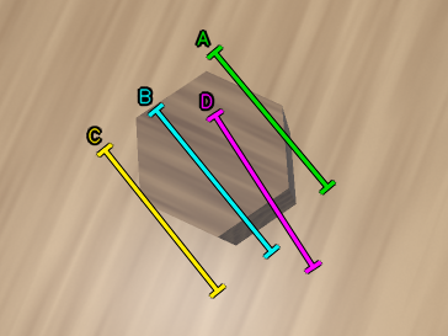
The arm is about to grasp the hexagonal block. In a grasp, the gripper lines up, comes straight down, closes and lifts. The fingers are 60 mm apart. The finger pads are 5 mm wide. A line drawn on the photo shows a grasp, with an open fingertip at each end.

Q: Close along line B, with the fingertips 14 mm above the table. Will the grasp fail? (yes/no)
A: no
